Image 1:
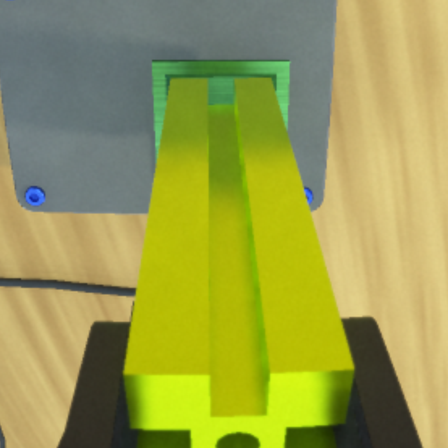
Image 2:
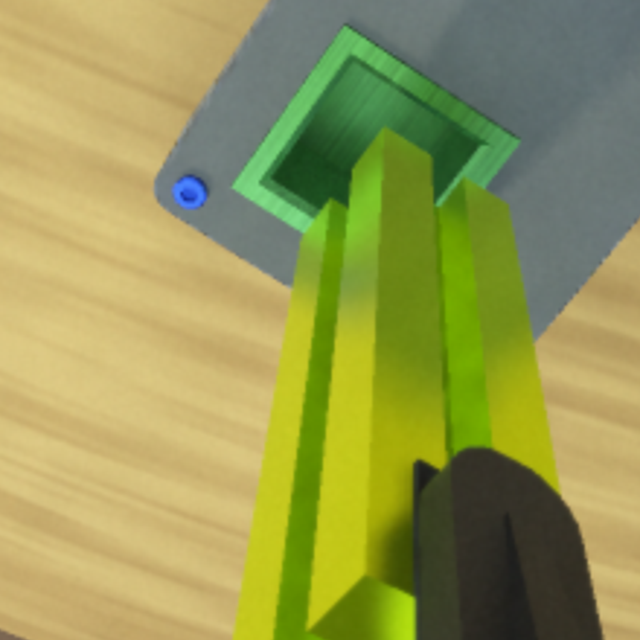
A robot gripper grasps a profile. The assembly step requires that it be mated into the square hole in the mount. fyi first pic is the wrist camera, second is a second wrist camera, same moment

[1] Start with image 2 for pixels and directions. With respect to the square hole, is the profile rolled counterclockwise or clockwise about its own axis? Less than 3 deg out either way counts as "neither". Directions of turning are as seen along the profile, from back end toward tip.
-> neither
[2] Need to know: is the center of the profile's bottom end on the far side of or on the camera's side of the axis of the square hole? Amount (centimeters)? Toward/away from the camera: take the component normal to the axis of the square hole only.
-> 0.26 cm to the far side
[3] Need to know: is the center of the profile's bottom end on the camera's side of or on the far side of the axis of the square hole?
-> Far side
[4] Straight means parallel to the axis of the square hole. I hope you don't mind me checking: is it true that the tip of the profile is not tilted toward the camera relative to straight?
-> No
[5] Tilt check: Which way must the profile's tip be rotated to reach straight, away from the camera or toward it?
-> The tip must be rotated 2° away from the camera.
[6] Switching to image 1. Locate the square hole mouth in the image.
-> [221, 124]
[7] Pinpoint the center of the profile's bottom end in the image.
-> [221, 124]
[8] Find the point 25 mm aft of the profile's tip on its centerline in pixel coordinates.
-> [224, 181]
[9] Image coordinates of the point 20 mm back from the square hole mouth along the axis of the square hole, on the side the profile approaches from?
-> [222, 166]
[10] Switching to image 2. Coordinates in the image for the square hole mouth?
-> [373, 165]
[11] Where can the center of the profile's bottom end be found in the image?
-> [404, 221]
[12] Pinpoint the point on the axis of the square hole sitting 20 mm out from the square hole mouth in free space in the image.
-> [366, 226]
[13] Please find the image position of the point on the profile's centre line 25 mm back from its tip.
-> [403, 319]
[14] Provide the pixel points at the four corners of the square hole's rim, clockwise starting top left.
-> [352, 64], [481, 148], [393, 260], [268, 181]
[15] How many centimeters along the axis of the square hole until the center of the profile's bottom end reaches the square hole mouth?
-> 1.22 cm
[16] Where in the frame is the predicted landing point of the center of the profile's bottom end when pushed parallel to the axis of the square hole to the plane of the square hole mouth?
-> [406, 185]
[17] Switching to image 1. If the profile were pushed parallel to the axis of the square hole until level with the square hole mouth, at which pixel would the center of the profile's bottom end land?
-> [220, 102]
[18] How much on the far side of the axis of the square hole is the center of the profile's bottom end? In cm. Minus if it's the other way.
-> -0.55
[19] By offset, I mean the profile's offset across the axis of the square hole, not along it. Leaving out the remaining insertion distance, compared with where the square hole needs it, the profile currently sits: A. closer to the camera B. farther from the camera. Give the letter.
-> A
